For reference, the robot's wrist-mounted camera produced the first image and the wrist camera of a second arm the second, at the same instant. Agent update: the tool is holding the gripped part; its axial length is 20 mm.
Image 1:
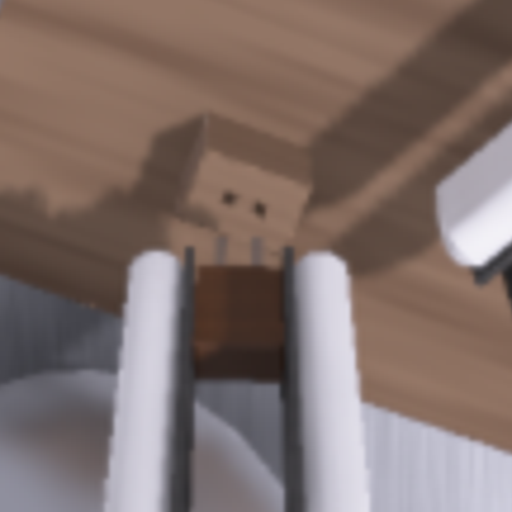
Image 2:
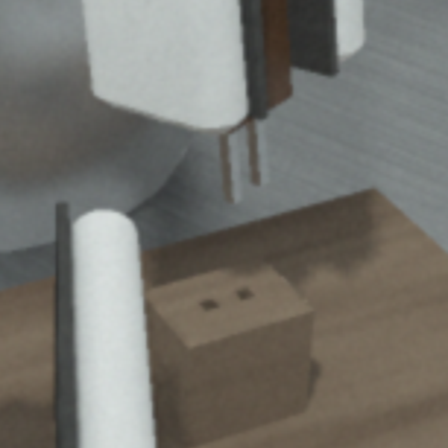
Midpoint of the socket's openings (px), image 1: (244, 204)
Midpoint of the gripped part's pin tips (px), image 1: (238, 241)
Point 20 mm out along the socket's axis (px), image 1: (243, 290)
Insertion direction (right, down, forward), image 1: [0.00, -0.41, 0.91]
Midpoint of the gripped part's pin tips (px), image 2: (246, 191)
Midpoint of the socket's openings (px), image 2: (227, 297)
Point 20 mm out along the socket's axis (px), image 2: (238, 97)
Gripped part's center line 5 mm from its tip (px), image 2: (242, 137)
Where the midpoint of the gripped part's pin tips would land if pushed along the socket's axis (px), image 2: (240, 300)
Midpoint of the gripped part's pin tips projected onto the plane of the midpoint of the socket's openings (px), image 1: (239, 196)
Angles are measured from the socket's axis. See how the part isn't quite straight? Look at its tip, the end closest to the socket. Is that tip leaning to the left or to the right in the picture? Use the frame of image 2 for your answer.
Right
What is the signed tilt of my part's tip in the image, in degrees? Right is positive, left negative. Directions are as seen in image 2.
7°
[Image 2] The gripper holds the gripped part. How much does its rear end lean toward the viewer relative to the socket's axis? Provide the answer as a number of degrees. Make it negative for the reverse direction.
-5
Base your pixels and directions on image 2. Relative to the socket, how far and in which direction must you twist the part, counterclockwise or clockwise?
Twist it 21° clockwise.
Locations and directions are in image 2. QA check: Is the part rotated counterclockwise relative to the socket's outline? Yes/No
Yes
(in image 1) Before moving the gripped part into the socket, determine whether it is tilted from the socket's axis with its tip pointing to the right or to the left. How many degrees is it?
0 degrees
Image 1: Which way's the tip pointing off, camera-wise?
Toward the camera.
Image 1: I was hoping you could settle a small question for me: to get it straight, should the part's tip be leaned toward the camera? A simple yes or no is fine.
No
